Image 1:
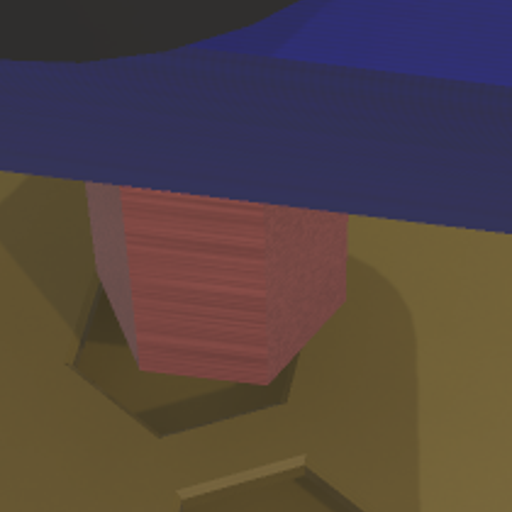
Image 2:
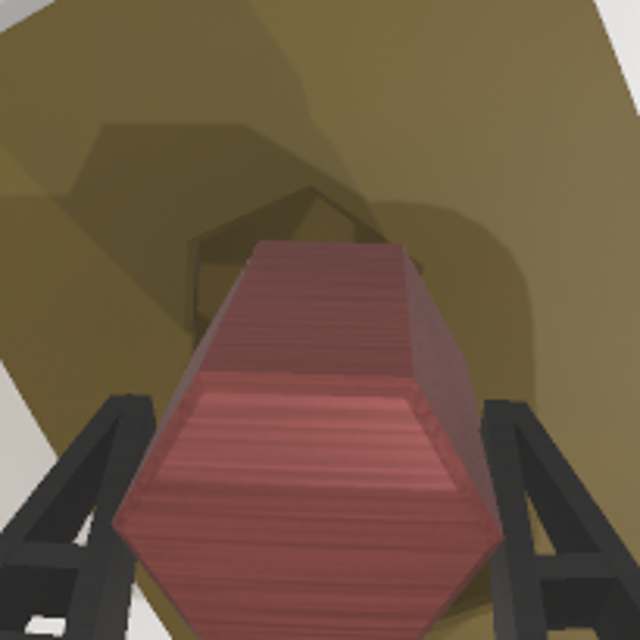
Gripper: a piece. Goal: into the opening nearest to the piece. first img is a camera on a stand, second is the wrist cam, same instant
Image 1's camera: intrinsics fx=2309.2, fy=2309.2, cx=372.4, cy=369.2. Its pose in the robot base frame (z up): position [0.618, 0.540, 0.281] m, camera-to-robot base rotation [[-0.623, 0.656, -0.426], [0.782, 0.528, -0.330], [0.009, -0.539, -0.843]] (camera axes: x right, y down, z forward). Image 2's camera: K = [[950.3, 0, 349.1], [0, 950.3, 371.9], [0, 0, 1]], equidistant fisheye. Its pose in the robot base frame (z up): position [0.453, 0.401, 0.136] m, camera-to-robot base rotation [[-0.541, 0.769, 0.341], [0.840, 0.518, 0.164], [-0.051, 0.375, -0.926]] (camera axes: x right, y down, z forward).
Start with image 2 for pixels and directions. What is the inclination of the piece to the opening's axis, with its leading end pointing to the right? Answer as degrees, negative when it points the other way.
-1

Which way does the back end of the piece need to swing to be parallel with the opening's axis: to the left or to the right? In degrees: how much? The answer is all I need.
Left, 1°
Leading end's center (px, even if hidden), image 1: (221, 291)
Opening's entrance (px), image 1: (190, 328)
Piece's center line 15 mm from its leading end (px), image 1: (217, 225)
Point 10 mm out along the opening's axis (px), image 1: (186, 287)
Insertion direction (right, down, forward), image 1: [-0.01, 0.54, 0.84]
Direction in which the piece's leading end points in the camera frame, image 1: [-0.03, 0.53, 0.85]
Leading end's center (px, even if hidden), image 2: (329, 353)
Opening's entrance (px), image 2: (299, 316)
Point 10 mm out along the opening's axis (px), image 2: (291, 342)
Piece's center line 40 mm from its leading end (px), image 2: (306, 526)
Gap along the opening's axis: 11.1 mm
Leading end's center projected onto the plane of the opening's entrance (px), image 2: (335, 324)
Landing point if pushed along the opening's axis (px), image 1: (225, 337)
